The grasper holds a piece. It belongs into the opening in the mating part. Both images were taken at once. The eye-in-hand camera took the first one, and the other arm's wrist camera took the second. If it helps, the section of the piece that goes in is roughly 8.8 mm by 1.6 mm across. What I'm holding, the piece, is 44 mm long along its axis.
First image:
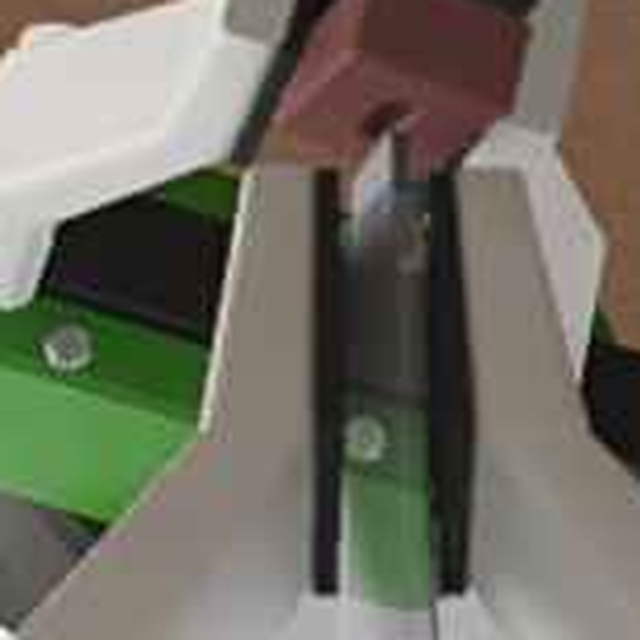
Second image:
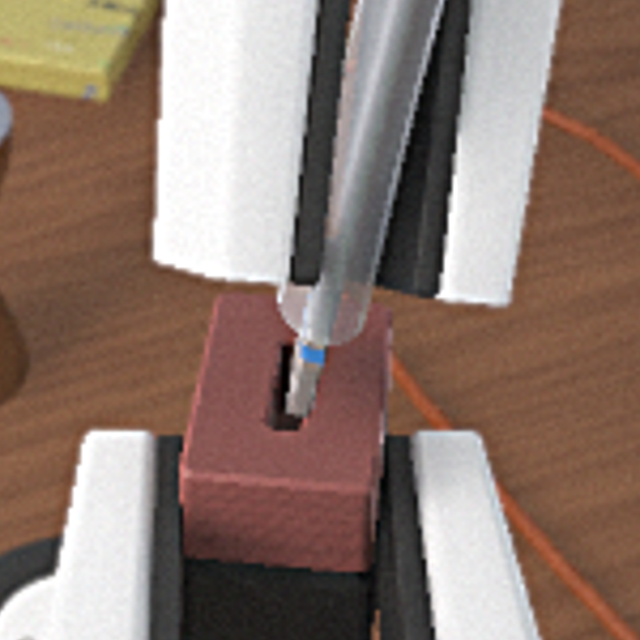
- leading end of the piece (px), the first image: [380, 157]
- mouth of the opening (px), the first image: [387, 121]
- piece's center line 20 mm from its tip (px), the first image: [384, 404]
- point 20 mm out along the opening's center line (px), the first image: [318, 374]
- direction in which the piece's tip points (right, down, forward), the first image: [0.00, -0.78, 0.63]
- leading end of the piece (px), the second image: [301, 387]
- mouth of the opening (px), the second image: [291, 382]
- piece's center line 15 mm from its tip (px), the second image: [352, 188]
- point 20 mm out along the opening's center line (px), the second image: [294, 142]
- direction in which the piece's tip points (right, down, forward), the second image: [-0.21, 0.93, 0.31]
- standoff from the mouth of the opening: 1.9 mm
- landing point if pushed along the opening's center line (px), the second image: [300, 408]
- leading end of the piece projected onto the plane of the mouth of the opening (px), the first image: [386, 135]
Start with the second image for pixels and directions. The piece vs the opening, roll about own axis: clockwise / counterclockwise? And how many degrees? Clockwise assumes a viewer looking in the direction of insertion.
1.3° counterclockwise
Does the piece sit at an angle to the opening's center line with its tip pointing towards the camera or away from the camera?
towards
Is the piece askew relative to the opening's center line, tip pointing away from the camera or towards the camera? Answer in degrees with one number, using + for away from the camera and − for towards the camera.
-12.6
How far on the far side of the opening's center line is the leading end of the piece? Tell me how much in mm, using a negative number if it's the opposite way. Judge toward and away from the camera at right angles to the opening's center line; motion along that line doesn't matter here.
-2.7
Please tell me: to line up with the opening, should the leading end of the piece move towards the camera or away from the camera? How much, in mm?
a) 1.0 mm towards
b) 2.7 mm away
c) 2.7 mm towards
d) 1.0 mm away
b
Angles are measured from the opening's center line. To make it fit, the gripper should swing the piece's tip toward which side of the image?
Right
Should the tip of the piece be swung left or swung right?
It should be swung right.
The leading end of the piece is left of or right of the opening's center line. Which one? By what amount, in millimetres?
0.7 mm right
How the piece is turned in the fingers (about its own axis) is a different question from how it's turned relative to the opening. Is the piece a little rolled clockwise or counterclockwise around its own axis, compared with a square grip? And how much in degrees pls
18.1° clockwise
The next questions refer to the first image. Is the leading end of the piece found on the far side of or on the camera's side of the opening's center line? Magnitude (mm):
2.8 mm to the far side
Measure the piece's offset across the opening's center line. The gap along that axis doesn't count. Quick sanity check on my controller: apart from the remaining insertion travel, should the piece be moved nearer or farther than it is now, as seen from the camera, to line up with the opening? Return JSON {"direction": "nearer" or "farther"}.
{"direction": "nearer"}
